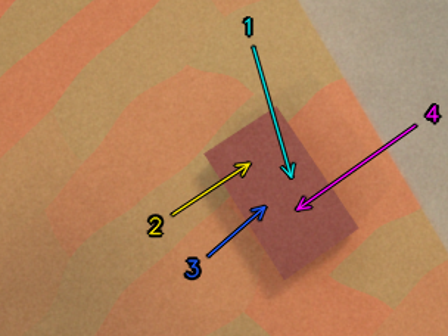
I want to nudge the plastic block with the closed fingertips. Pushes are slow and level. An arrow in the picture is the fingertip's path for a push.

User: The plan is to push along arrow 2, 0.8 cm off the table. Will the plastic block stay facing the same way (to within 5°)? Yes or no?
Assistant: No
